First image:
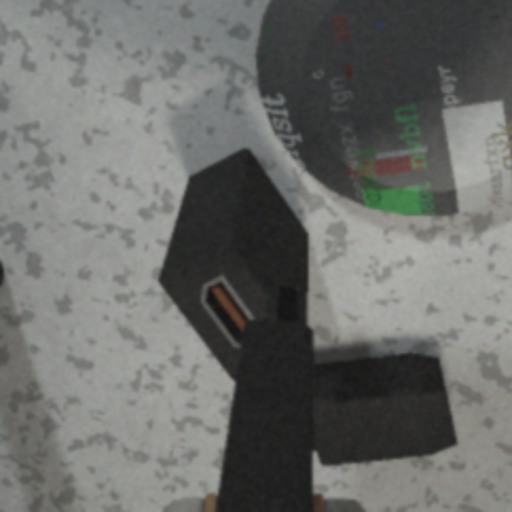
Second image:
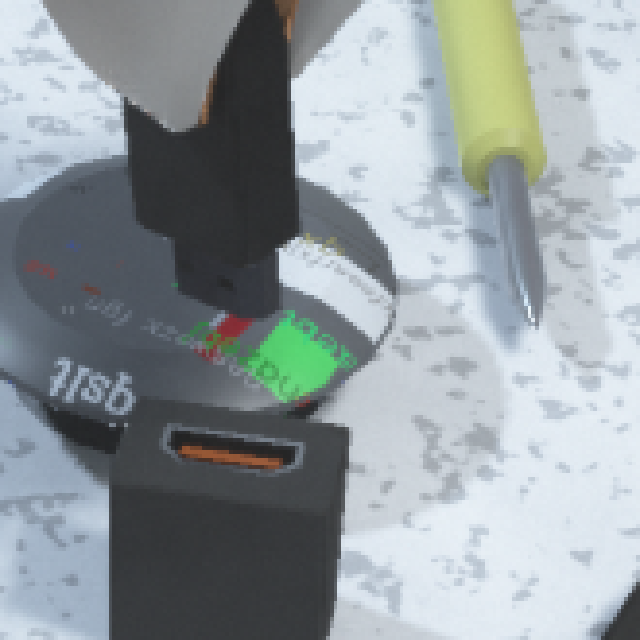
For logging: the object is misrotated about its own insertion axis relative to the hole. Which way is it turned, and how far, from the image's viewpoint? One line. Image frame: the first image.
clockwise 33 degrees
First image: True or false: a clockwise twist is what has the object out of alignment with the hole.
True
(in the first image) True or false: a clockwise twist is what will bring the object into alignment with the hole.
False
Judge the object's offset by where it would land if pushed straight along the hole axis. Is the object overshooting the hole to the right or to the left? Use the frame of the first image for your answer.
right
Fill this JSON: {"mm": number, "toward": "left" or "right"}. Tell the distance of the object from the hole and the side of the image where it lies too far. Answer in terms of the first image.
{"mm": 8.0, "toward": "right"}
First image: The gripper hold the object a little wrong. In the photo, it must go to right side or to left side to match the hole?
Left side
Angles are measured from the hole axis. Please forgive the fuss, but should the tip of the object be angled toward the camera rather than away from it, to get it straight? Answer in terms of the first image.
Yes
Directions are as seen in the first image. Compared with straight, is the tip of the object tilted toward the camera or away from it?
The tip is tilted 8° away from the camera.
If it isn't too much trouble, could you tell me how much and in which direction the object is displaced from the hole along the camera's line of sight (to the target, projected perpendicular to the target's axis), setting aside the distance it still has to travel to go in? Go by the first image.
10.8 mm toward the camera
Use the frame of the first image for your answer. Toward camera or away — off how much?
10.8 mm toward the camera.
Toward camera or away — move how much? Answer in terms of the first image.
10.8 mm away from the camera.
